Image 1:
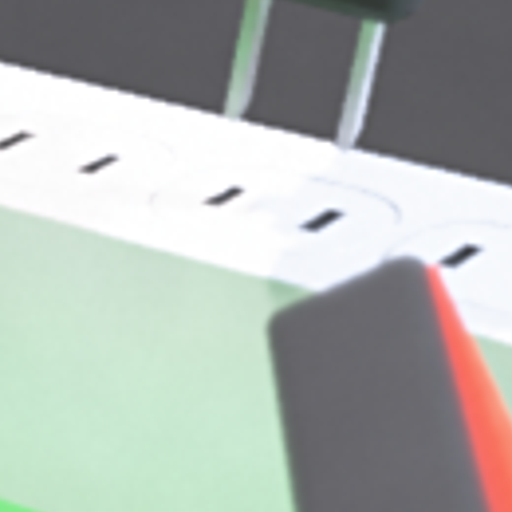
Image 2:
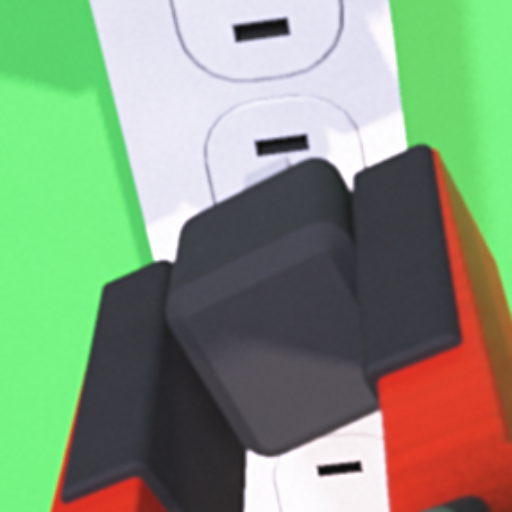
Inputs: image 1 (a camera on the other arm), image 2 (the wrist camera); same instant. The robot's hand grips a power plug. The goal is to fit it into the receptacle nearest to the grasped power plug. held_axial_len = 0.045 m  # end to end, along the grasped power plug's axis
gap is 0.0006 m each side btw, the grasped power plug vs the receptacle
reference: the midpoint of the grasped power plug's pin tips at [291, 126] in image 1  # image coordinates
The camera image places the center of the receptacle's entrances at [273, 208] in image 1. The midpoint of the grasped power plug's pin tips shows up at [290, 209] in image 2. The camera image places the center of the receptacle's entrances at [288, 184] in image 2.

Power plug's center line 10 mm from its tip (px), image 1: [309, 44]
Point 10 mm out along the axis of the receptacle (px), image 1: [278, 123]
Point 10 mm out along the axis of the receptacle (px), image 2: [288, 221]
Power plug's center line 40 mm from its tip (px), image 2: [294, 334]
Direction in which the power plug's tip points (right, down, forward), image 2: [-0.02, -0.41, 0.91]
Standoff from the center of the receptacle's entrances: 10.2 mm
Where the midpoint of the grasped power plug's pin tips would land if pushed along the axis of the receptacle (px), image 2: [290, 171]
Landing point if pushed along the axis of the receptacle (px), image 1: [286, 213]

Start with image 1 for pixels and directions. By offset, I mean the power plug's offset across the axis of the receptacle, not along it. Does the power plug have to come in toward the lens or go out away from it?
out

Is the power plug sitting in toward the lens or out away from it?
in

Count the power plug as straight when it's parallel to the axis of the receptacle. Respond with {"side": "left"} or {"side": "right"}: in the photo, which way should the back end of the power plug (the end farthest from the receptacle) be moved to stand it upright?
{"side": "left"}

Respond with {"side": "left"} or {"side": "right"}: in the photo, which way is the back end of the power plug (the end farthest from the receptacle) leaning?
{"side": "right"}

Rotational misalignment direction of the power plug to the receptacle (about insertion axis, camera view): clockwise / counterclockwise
counterclockwise

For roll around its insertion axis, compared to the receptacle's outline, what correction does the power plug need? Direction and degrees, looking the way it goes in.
Clockwise 19°

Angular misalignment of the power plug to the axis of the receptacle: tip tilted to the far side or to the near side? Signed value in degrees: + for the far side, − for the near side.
8

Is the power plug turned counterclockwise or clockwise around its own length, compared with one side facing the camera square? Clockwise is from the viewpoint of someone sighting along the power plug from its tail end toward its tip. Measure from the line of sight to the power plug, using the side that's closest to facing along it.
Clockwise
